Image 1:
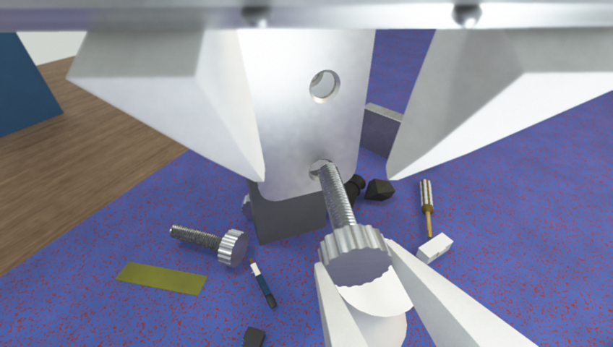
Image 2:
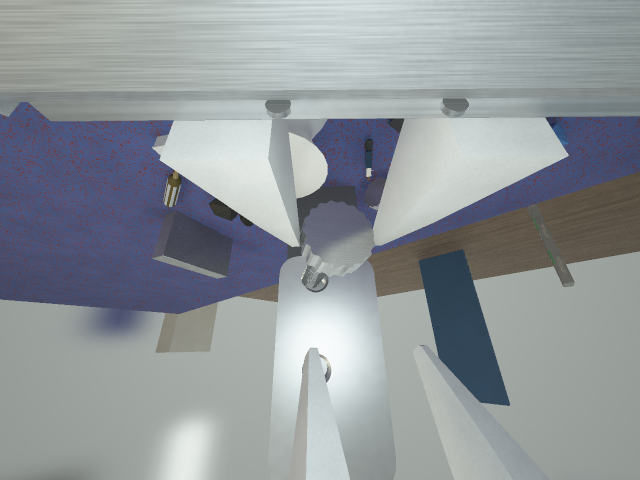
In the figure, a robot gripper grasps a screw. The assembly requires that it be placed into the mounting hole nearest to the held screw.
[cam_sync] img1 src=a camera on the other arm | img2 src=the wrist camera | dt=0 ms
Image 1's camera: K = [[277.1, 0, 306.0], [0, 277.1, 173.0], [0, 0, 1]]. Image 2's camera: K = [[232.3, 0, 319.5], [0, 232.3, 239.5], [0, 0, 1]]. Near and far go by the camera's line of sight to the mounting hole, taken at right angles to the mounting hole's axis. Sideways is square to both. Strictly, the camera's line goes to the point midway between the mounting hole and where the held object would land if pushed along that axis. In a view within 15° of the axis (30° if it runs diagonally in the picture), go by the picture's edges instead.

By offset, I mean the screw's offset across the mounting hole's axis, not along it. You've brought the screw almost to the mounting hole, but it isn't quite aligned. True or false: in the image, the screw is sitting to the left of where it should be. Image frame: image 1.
False
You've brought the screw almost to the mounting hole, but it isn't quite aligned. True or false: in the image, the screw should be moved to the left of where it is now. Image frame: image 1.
True
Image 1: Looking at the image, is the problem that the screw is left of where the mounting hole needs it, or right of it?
It's right of it.
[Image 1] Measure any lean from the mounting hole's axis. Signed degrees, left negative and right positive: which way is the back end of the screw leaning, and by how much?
-11°
